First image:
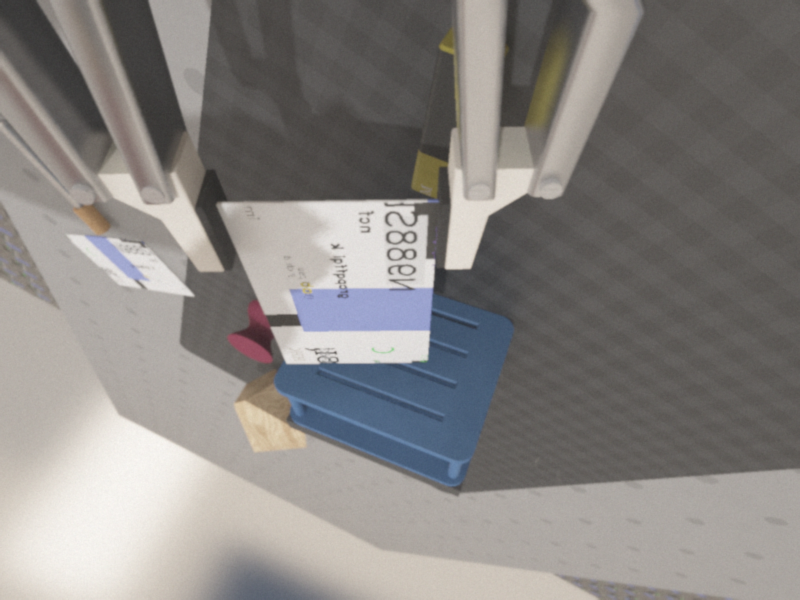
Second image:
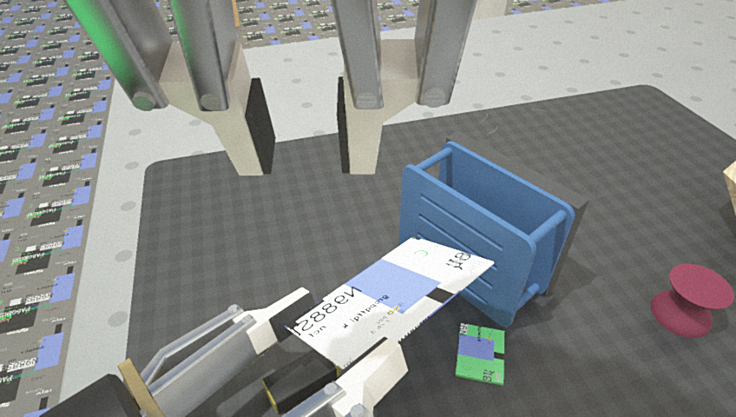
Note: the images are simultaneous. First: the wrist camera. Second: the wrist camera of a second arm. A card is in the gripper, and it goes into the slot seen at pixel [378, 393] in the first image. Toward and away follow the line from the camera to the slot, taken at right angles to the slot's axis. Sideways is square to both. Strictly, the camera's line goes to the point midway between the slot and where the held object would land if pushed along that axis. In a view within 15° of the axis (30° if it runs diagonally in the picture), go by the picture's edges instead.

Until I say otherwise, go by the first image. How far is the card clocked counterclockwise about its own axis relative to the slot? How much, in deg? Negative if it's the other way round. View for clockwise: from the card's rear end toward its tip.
22
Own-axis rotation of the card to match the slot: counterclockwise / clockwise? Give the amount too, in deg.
clockwise, 22°
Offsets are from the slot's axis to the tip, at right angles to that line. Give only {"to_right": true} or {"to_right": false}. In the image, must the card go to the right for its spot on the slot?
{"to_right": true}
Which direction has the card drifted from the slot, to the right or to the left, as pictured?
It has drifted to the left.
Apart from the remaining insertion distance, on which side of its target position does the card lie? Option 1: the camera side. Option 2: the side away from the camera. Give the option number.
2
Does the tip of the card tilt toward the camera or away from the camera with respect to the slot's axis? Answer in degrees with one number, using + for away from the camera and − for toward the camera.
0
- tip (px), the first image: (357, 362)
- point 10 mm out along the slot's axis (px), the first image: (377, 383)
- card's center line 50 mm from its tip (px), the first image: (343, 287)
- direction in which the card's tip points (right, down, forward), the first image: [0.01, 0.55, 0.84]
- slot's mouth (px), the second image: (458, 220)
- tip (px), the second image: (450, 248)
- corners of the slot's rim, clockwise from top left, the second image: (421, 194), (501, 246), (500, 249), (421, 197)
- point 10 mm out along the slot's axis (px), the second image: (446, 229)
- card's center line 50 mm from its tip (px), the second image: (378, 302)
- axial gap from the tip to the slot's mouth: 17.3 mm
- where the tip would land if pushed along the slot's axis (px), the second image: (472, 232)
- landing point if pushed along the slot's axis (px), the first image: (360, 380)
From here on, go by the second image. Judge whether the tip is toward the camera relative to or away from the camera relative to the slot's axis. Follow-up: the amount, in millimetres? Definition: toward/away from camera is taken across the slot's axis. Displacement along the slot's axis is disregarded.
toward, 2.6 mm
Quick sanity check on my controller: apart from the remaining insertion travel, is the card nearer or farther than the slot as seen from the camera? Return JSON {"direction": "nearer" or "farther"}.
{"direction": "nearer"}
